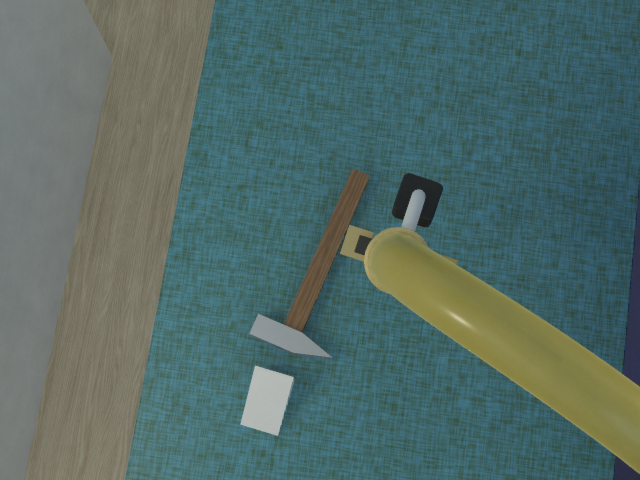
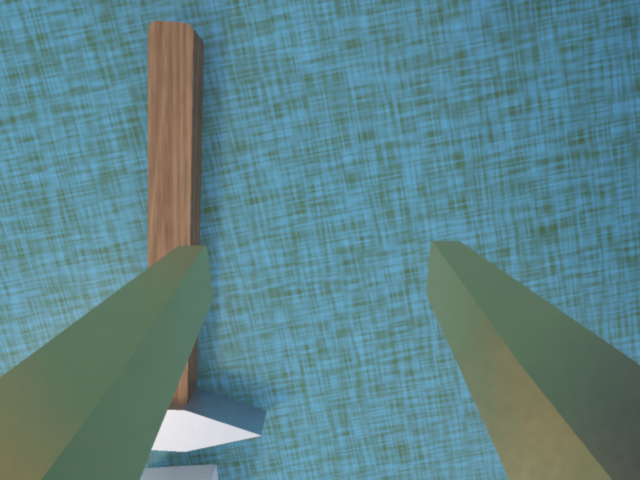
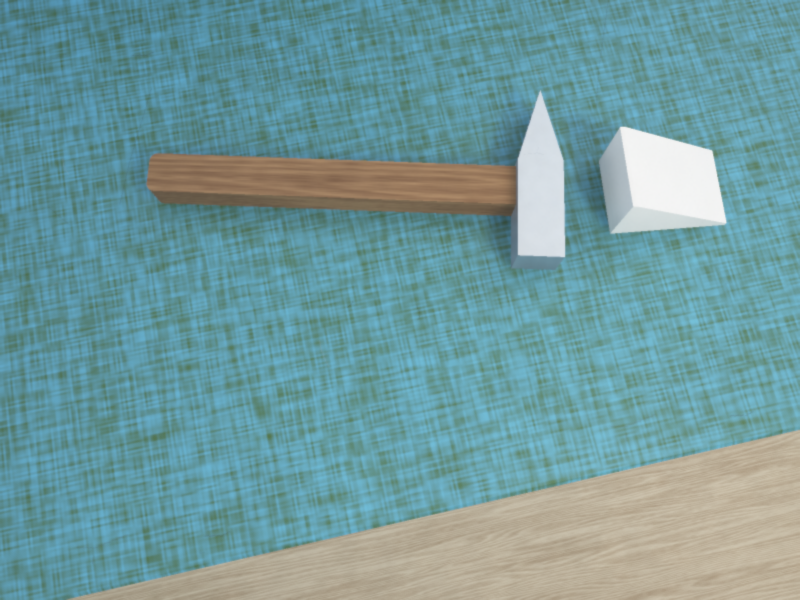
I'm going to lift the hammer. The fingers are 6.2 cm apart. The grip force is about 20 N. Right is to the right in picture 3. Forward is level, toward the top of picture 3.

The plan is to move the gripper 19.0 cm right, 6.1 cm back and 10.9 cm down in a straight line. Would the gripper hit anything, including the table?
Yes
